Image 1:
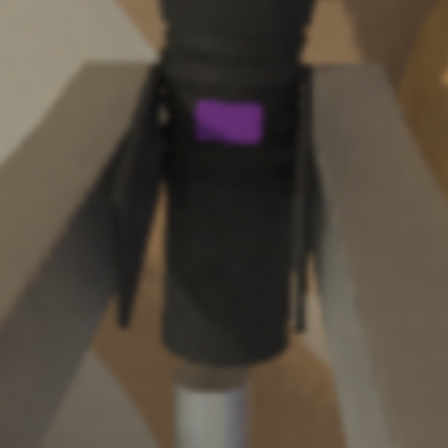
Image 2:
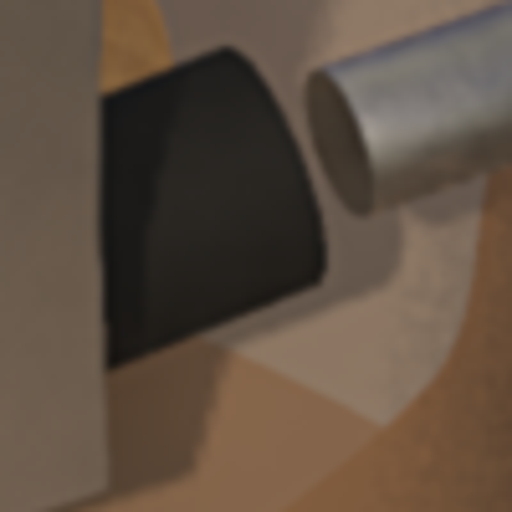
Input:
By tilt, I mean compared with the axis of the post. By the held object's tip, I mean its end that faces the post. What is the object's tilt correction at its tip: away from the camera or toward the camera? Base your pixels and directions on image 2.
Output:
The tip needs 5° away from the camera.
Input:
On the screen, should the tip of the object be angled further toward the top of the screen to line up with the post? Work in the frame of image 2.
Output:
No
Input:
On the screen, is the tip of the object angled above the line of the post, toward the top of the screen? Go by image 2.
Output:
Yes
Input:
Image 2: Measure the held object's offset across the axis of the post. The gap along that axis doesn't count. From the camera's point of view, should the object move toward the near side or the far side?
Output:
Toward the near side.
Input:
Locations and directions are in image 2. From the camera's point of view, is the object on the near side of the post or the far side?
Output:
The far side.
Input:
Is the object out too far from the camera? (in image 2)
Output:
Yes
